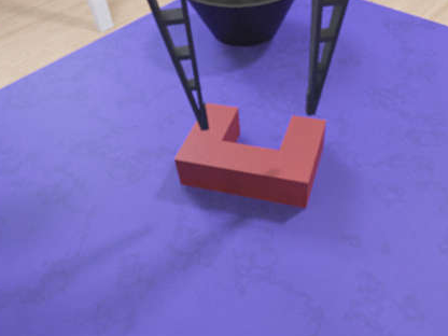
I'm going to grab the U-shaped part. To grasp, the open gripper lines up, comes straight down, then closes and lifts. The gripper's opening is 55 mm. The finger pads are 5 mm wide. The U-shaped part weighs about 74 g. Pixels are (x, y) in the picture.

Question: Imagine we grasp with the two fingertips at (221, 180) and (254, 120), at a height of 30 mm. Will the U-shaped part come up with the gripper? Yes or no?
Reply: No
